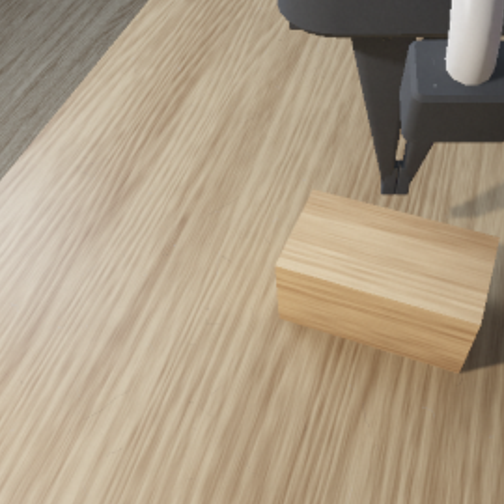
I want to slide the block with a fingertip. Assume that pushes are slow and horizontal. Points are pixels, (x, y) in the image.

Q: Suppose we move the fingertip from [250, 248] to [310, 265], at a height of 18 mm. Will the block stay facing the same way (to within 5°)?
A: Yes
